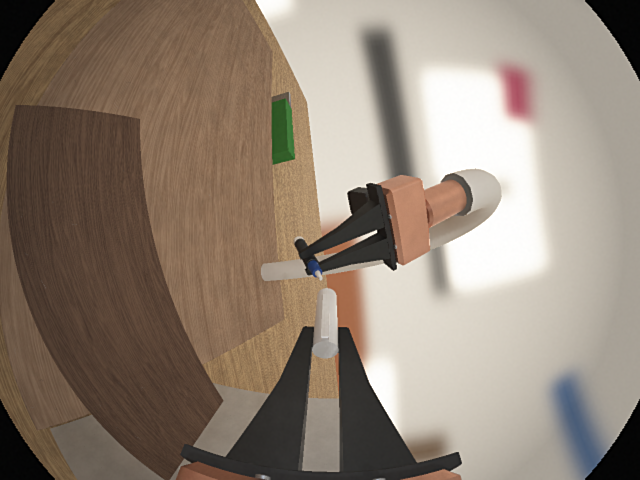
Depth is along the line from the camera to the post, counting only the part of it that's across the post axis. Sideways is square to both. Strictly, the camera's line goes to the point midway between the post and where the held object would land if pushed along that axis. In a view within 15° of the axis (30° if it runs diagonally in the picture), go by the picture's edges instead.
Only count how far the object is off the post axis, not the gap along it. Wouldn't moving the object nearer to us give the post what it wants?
Yes
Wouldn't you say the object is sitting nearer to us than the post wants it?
No
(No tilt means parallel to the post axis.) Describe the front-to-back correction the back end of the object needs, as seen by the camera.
Leaning away from the camera
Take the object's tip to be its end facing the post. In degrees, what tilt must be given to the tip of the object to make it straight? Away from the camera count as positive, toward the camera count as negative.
-9.6°
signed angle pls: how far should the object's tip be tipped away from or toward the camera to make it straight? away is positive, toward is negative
-9.6°
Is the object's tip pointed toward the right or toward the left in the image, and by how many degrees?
Toward the right, 16.5°
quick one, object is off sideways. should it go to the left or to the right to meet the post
to the right
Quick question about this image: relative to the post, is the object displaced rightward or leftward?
It's displaced leftward.
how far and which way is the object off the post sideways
3.0 mm left
